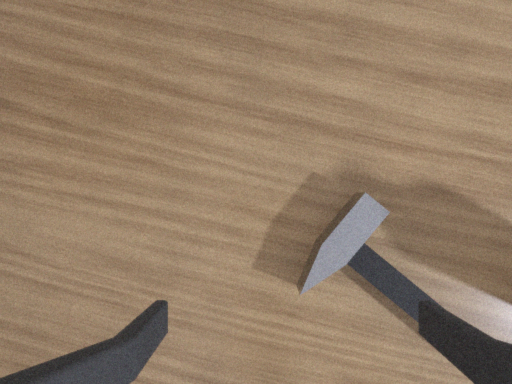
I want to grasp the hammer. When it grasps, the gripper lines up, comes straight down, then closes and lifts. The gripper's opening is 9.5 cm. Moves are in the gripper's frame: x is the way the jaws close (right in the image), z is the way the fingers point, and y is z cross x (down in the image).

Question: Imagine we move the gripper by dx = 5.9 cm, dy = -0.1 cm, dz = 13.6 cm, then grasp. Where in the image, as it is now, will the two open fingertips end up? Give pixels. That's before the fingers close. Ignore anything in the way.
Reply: [288, 245] and [400, 244]

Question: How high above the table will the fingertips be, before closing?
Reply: 1.2 cm

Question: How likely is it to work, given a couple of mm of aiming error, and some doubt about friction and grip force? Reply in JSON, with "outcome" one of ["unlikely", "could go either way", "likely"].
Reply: {"outcome": "could go either way"}
